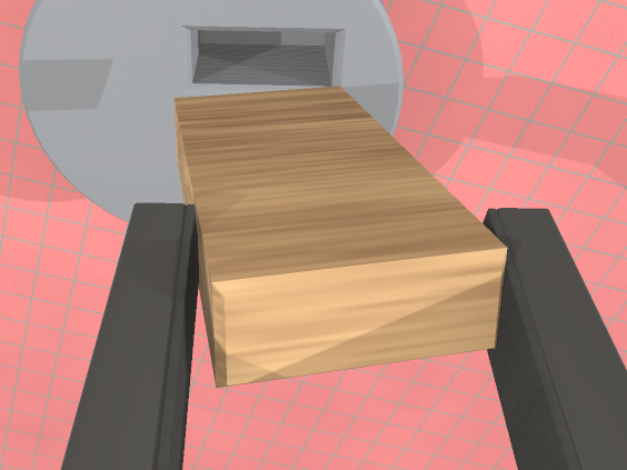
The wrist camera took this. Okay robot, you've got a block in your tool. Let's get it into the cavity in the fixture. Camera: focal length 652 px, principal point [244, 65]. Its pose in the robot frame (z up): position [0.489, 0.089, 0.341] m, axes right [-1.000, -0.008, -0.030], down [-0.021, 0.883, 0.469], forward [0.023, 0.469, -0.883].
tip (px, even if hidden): [258, 121]
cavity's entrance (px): [262, 62]
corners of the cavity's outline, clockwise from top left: [189, 33], [336, 36], [332, 90], [191, 87]
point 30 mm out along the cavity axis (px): [261, 147]
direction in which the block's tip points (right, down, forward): [-0.17, -0.27, 0.95]
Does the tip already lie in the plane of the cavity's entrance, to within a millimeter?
no
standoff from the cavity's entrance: 24.6 mm
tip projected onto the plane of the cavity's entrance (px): [259, 56]
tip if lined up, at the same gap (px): [261, 128]
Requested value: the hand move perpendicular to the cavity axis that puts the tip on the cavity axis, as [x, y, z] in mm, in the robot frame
[-0.6, 1.4, 0.0]
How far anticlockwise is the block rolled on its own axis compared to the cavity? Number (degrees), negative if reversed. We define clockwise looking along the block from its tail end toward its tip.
1
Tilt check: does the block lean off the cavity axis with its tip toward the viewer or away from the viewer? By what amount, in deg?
away, 12°
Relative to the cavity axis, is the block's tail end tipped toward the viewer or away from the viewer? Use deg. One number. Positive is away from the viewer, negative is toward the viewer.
-12
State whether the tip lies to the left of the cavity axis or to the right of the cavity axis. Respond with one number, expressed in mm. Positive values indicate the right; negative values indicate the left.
-0.6
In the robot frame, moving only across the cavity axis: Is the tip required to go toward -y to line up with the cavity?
no
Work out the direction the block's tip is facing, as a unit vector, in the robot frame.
[0.20, 0.21, -0.96]
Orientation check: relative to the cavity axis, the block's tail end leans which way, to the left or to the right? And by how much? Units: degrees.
right, 11°
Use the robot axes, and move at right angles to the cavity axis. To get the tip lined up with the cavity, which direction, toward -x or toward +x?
-x
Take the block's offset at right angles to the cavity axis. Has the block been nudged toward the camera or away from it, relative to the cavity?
Toward it
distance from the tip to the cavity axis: 1.5 mm
